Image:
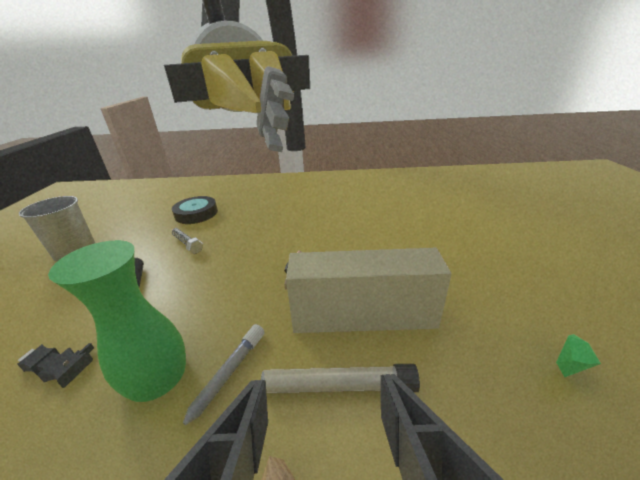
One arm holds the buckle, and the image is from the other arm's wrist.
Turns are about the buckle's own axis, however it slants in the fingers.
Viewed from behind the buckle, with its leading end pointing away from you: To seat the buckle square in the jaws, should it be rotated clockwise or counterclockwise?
Clockwise
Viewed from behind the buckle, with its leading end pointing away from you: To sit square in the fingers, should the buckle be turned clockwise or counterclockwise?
Clockwise
